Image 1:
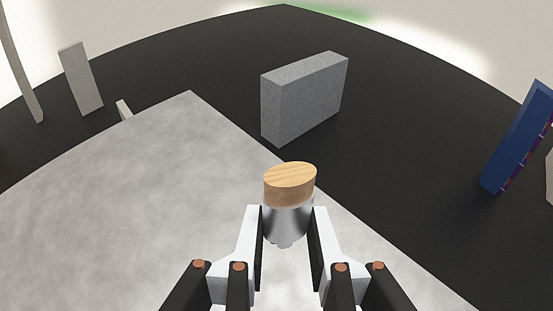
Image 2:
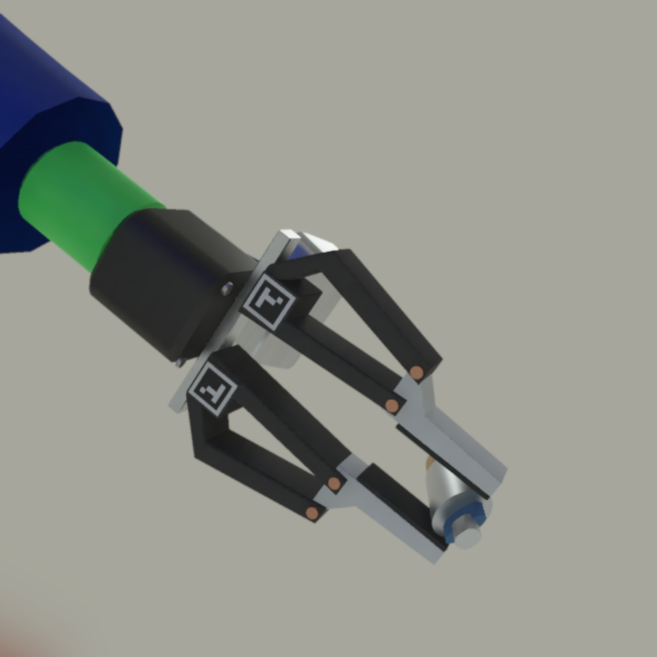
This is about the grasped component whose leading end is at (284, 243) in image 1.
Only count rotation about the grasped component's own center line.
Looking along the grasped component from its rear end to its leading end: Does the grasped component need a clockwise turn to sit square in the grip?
Yes
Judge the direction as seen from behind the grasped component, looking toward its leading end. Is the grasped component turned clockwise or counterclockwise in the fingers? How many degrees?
18° counterclockwise
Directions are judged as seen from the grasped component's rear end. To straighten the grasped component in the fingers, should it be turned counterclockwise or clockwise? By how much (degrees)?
18° clockwise
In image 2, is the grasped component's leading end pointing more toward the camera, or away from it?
Toward
